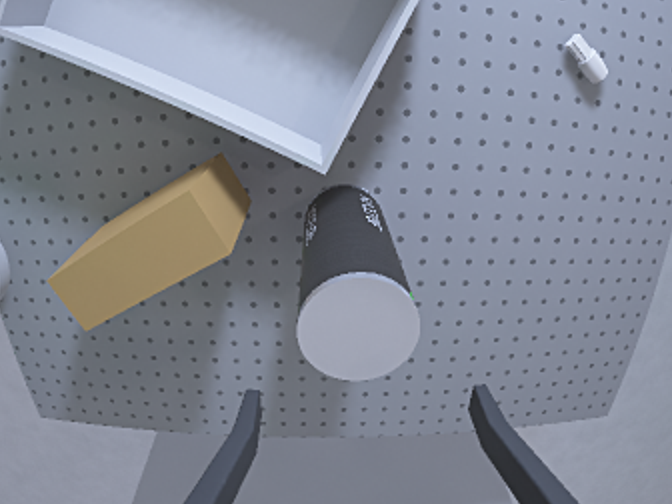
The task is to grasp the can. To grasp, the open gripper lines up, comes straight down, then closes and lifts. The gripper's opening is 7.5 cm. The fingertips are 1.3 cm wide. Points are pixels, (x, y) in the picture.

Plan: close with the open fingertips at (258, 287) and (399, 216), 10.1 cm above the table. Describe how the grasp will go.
It slips out as the fingers close.
